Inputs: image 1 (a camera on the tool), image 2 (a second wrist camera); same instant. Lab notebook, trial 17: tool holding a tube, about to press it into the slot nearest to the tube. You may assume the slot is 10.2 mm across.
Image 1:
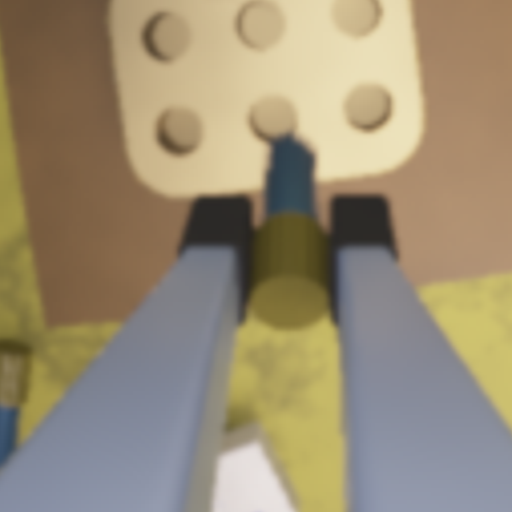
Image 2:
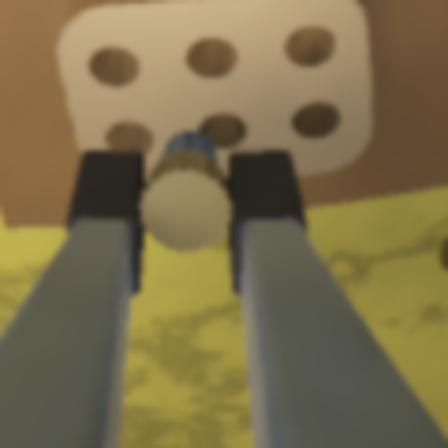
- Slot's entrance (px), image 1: [273, 119]
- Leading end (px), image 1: [290, 151]
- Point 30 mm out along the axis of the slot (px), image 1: [266, 136]
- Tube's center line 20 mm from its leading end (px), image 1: [290, 230]
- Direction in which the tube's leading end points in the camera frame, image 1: [-0.02, -0.56, 0.83]
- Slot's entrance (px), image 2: [211, 58]
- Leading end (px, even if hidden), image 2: [189, 156]
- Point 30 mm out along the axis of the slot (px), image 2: [214, 159]
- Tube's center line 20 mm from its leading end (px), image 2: [187, 184]
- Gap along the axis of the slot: 31.8 mm
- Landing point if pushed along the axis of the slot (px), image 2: [190, 48]
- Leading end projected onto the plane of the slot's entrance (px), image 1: [294, 131]
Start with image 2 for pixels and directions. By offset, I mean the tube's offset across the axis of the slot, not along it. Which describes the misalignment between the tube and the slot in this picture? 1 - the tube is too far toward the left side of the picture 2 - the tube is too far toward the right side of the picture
1
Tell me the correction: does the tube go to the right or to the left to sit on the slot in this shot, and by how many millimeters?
To the right, 4.1 millimeters
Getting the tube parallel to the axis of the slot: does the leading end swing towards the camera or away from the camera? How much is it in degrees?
30° towards
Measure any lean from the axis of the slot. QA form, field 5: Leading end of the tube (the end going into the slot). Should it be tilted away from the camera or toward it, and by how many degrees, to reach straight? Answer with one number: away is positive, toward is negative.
-30°
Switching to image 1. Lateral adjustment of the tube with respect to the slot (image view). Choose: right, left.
Left
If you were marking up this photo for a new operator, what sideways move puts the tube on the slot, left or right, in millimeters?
Left, 4.1 mm
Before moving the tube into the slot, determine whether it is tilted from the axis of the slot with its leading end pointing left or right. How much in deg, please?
1° left
